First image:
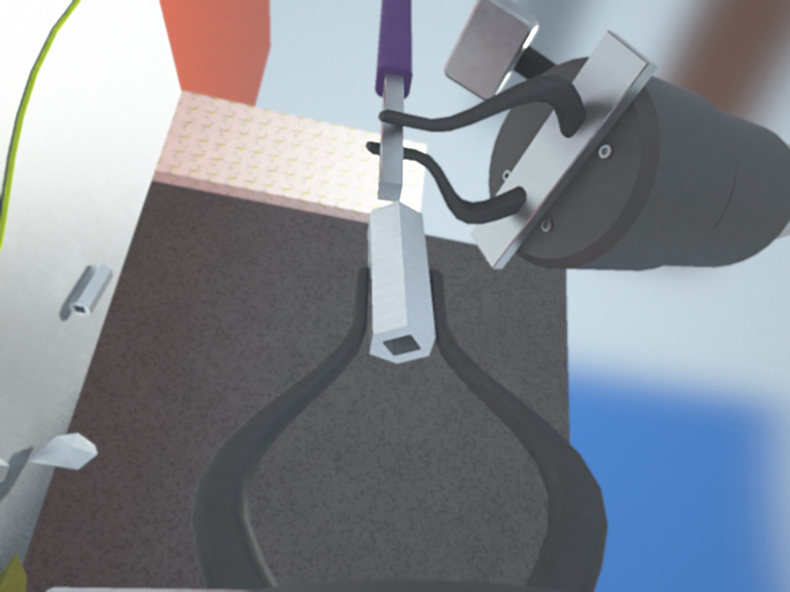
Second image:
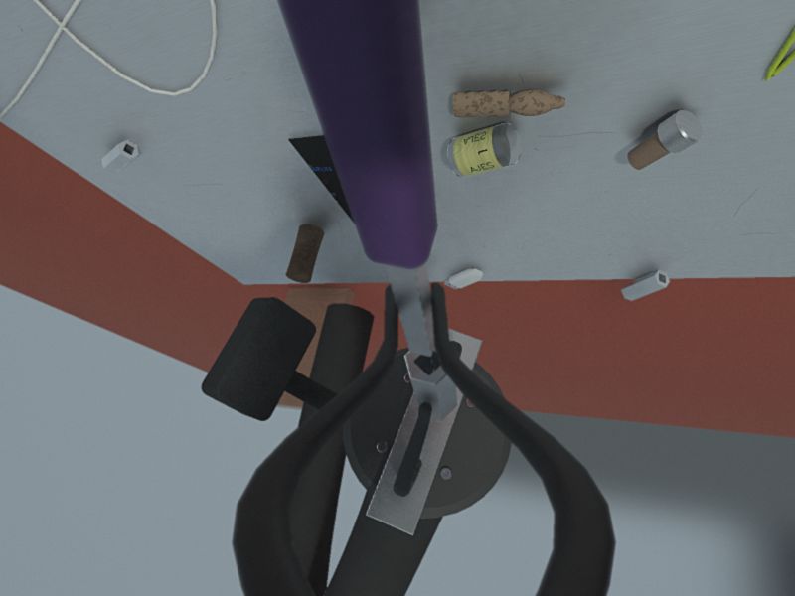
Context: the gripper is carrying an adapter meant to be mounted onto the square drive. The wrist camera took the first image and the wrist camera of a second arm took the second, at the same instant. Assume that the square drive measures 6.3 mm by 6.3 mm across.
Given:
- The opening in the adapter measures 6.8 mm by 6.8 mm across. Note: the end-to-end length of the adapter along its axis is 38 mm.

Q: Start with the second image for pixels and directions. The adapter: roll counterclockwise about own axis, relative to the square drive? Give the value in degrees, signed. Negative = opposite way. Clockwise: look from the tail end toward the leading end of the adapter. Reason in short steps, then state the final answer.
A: Across its leading end, its midline runs from (411, 377) to (446, 344)
Matched to the square drive, that would run from (422, 383) to (435, 339)
So it's rolled about 31° counterclockwise
Answer: 31

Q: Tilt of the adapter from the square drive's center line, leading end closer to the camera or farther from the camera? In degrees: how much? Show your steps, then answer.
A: Leading end at (429, 361)
30 mm back along its center line: (435, 393)
If it were straight, that would be at (434, 387)
The difference has a component of 5.7 px closer to the camera
At about 2.85 px/mm, that's 5.7 / 2.85 = 2.0 mm
Its tail end leans asin(2.0 / 30) = 4° that way, so its leading end points farther from the camera
Answer: Farther, 4 degrees

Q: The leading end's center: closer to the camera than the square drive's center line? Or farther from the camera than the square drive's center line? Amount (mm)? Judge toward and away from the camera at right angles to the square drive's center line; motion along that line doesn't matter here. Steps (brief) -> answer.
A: The second image: leading end at (429, 361), square drive at (423, 343)
The first image: leading end at (394, 221), square drive at (389, 192)
Let g be the gap along the axis, d the offset away from the second image's camera, and s the offset to the right in the second image
s ≈ 0.7 mm
In the second image it looks 5.4 mm out along the axis: 0.34 g - 0.94 d + 0.01 s = 5.4
In the first image it looks 7.5 mm out along the axis: 0.63 g - 0.41 d + 0.66 s = 7.5
Solving: g = 9.7 mm, d = -2.2 mm
Answer: Closer, 2.2 mm

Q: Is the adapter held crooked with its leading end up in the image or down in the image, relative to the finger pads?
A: Up

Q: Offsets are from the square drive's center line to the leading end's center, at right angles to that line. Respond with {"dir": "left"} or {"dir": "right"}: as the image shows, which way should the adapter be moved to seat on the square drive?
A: {"dir": "left"}

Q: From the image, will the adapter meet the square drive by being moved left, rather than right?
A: Yes

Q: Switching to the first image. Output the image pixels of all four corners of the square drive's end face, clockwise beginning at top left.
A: (379, 181), (403, 184), (399, 202), (376, 199)

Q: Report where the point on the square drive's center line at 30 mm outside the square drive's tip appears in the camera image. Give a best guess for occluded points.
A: (387, 275)

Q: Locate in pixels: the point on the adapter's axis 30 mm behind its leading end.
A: (400, 315)

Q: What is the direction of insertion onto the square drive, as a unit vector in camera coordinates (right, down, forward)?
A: [0.02, -0.77, 0.63]

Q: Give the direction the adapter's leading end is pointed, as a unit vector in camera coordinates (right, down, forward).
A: [-0.04, -0.79, 0.61]

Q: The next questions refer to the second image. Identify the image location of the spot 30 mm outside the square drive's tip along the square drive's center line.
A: (429, 374)

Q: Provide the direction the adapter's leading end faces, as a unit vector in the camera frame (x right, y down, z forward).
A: [-0.12, -0.47, -0.87]

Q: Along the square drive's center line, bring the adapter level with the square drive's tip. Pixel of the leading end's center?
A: (427, 350)

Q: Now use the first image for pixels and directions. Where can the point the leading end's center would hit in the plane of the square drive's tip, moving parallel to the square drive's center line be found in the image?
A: (395, 197)
